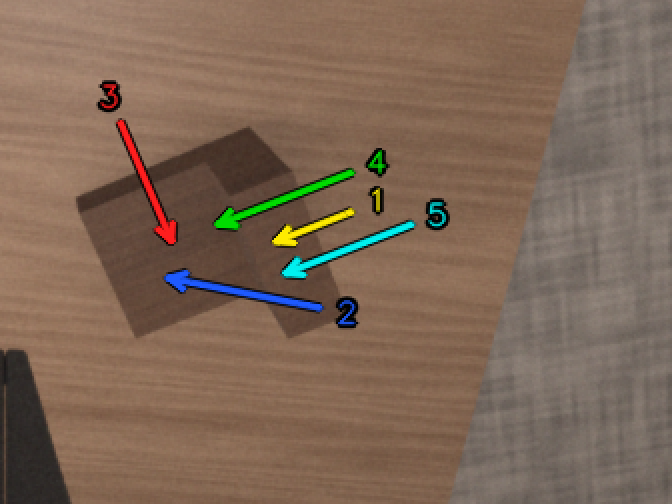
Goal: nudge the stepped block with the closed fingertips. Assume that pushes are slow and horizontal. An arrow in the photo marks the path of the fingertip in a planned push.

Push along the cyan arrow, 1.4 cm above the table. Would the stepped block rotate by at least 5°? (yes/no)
yes
